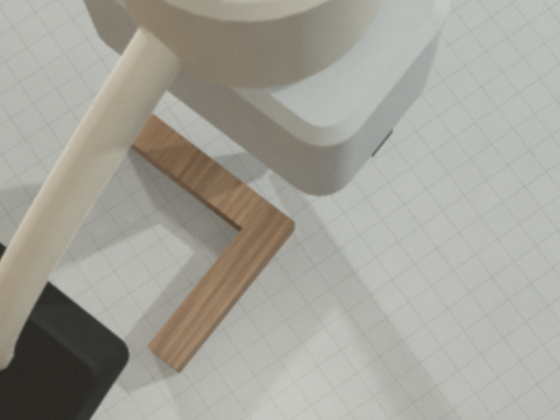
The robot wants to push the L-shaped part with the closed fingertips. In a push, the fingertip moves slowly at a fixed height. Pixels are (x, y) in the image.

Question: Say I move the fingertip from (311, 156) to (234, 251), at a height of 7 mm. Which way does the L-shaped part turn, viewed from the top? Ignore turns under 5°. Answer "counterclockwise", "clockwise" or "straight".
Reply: clockwise
